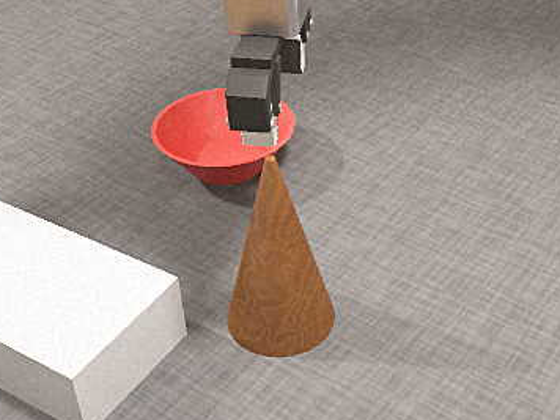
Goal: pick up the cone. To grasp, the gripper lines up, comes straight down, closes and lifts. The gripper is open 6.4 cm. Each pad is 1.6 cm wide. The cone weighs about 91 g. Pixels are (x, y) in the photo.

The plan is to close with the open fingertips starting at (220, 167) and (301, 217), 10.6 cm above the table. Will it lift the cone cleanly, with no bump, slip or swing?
No.
